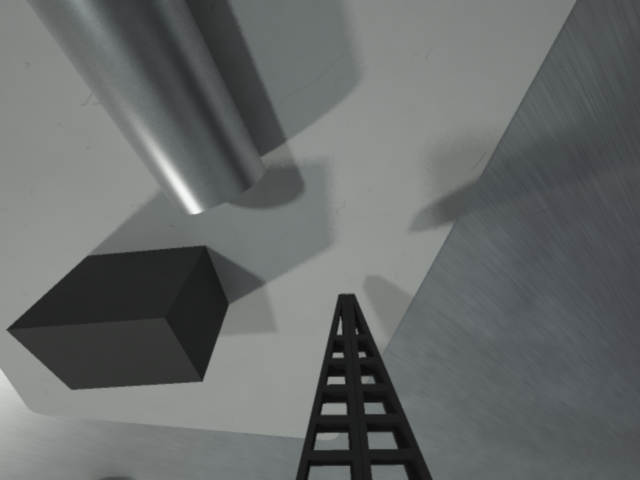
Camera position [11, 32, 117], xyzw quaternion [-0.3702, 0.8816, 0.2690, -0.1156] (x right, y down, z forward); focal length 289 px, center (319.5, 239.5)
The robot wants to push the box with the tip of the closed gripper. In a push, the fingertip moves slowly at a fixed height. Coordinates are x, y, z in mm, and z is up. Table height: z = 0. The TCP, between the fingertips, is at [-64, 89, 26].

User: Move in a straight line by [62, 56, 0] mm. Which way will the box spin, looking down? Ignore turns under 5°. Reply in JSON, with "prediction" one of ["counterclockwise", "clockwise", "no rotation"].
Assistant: {"prediction": "counterclockwise"}

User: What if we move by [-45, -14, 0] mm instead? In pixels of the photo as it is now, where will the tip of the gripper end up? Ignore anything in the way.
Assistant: [428, 332]
